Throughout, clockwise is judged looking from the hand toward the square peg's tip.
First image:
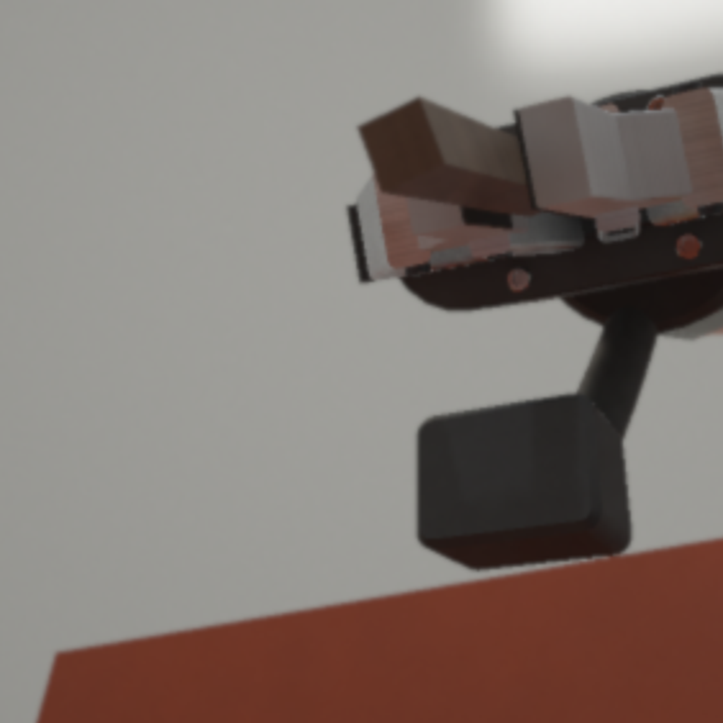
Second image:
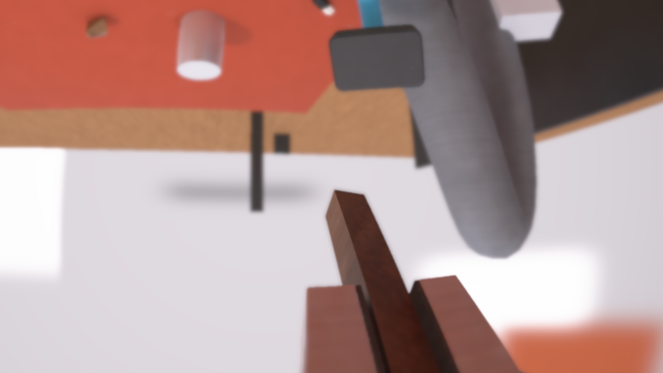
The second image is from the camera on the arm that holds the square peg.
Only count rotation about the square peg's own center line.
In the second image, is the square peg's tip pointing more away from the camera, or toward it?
Away
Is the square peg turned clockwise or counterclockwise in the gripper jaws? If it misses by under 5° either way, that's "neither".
Clockwise
